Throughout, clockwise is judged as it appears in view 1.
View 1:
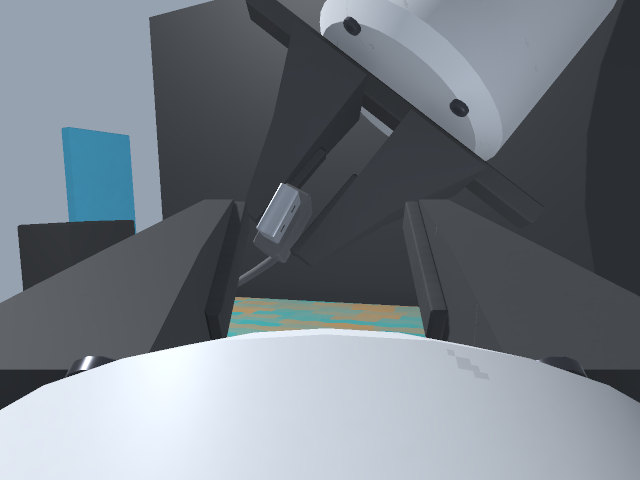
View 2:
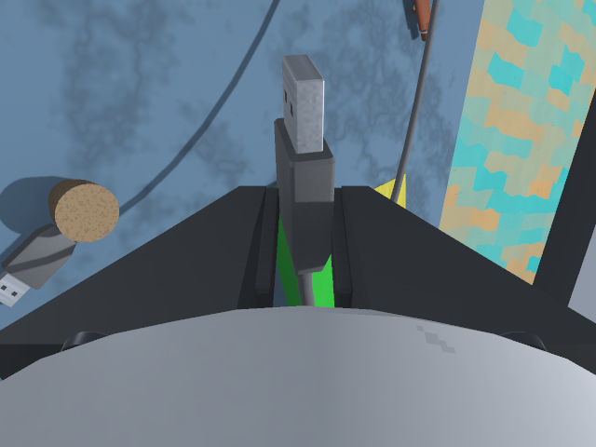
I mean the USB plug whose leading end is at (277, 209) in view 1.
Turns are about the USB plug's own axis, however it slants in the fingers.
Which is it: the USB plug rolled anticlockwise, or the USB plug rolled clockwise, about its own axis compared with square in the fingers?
anticlockwise
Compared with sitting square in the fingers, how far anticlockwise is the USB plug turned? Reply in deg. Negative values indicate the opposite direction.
12
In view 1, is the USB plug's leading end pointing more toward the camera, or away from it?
toward
